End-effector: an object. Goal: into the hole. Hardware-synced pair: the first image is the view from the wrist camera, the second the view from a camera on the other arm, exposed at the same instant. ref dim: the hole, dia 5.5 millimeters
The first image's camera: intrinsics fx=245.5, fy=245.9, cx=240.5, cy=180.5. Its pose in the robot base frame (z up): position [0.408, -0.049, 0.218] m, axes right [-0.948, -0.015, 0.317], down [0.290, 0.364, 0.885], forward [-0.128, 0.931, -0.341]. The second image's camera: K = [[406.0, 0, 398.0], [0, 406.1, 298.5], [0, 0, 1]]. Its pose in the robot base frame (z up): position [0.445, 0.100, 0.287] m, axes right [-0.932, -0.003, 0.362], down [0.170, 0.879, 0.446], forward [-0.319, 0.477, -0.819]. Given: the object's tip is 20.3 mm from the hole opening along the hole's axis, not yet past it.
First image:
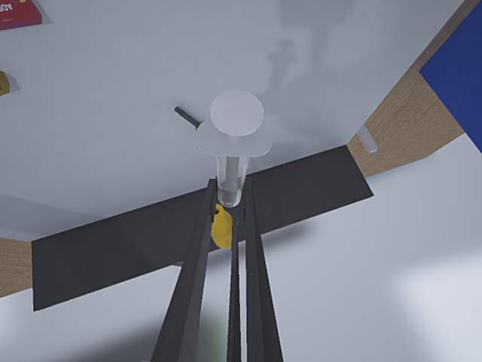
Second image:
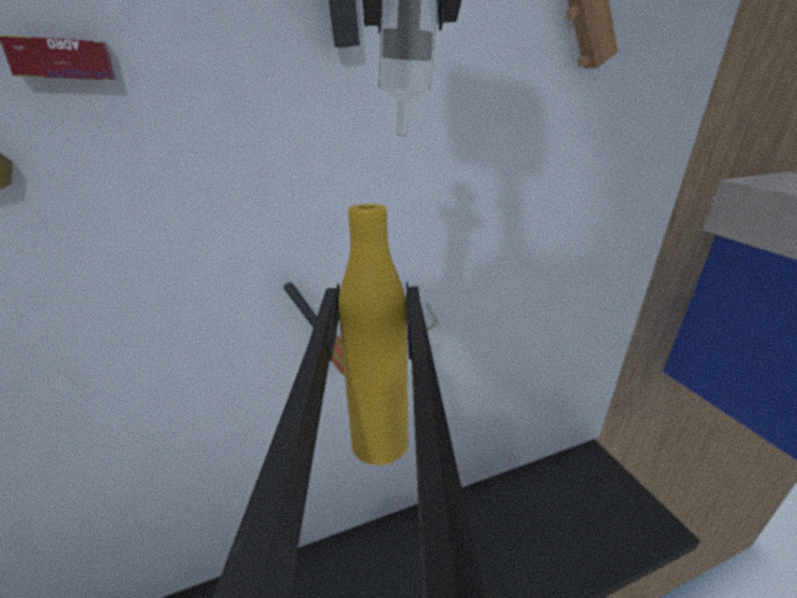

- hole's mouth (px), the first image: (215, 211)
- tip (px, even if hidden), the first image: (228, 202)
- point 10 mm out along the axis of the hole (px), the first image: (214, 206)
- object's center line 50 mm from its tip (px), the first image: (231, 172)
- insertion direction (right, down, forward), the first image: [0.01, 0.42, 0.91]
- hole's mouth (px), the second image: (367, 207)
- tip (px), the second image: (401, 135)
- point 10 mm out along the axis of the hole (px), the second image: (365, 173)
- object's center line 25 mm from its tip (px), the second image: (408, 32)
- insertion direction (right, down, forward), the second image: [0.02, 0.91, 0.42]
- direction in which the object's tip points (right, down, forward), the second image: [-0.06, 0.89, 0.46]
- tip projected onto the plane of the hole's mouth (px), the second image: (403, 206)
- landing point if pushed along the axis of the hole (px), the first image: (230, 211)
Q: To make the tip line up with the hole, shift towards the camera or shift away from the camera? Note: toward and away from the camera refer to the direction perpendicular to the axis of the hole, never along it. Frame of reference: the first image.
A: away
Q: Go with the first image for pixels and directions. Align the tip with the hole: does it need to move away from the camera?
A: yes
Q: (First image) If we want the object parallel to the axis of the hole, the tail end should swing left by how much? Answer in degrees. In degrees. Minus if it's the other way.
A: 4
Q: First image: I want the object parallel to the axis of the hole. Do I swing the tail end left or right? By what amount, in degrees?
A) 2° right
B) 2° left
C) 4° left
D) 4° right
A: C
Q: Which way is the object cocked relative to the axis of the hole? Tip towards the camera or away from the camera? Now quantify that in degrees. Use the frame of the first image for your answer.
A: away, 4°
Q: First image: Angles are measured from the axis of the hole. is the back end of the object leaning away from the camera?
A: no
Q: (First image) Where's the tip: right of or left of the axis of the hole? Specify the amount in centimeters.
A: right, 1.1 cm
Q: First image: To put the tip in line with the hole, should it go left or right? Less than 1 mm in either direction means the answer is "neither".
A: left
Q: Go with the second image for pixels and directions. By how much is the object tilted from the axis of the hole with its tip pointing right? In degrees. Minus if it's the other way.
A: -5
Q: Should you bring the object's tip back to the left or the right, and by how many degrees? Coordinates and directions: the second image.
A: The right, 5°
